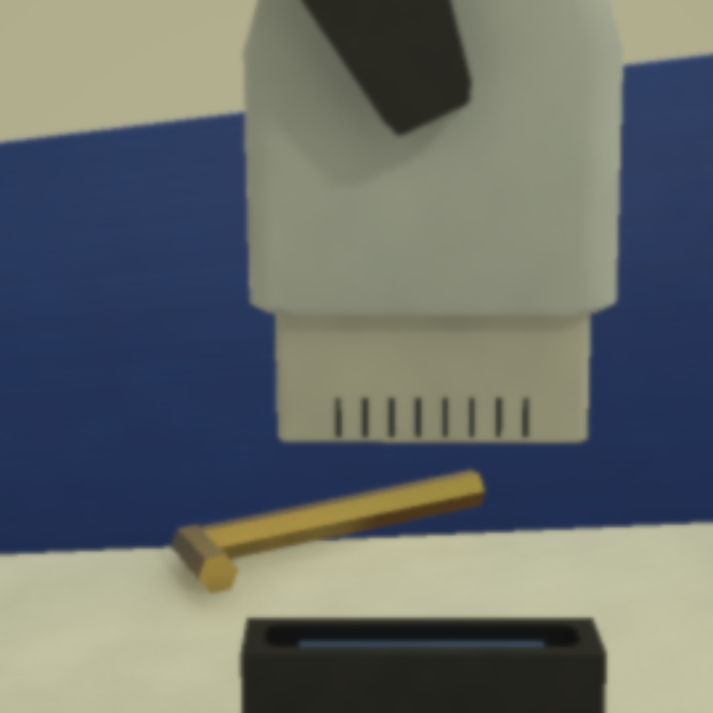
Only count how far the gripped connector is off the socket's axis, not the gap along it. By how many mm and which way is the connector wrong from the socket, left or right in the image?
0.7 mm right
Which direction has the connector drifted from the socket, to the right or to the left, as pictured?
It has drifted to the right.
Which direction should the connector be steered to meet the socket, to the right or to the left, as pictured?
It should be steered to the left.
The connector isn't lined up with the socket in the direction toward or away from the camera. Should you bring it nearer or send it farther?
Nearer
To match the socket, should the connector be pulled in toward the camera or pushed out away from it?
Pulled in
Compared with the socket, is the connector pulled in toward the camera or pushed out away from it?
Pushed out
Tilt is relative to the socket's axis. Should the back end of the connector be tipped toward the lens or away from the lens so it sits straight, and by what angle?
Away from the lens, 2.0°
